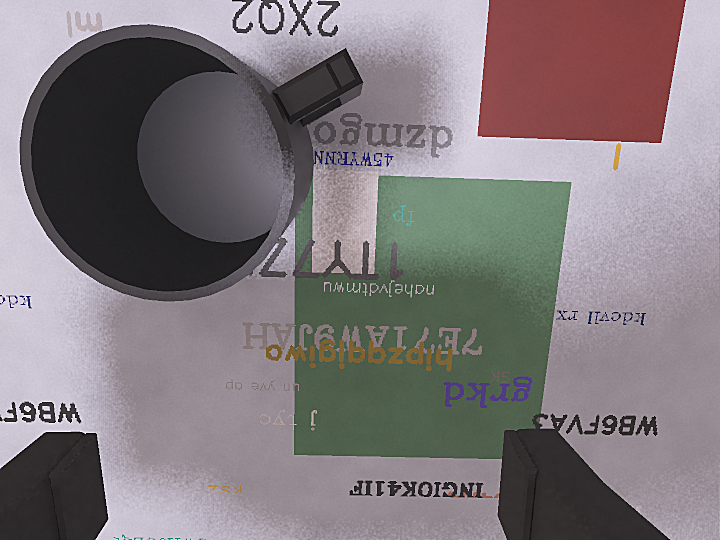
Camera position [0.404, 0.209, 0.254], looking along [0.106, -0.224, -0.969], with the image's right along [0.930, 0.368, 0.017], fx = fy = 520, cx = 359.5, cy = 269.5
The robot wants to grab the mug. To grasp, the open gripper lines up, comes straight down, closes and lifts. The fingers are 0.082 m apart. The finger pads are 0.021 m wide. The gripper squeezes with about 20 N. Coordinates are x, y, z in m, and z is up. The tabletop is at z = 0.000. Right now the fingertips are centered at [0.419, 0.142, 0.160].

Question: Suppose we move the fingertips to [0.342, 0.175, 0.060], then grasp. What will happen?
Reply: A finger hits the mug on the way in.
